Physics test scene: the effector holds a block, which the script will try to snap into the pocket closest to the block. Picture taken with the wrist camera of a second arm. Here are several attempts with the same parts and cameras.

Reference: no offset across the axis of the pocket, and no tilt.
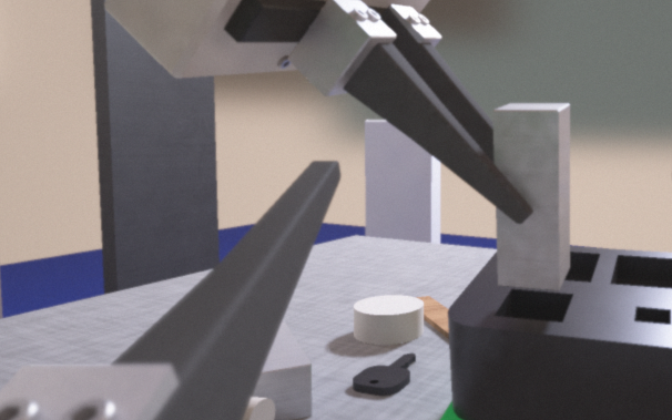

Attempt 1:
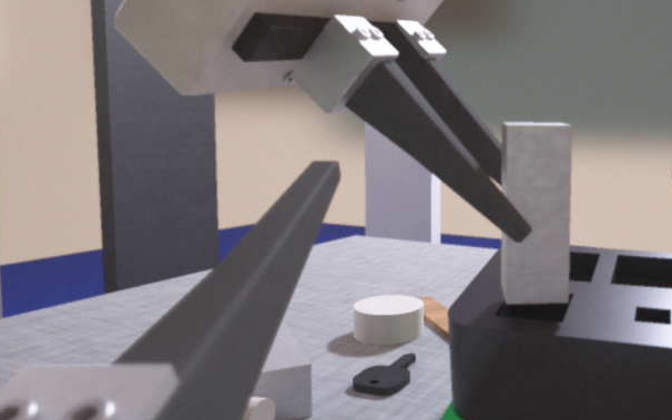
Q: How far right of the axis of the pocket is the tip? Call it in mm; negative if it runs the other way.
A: -1
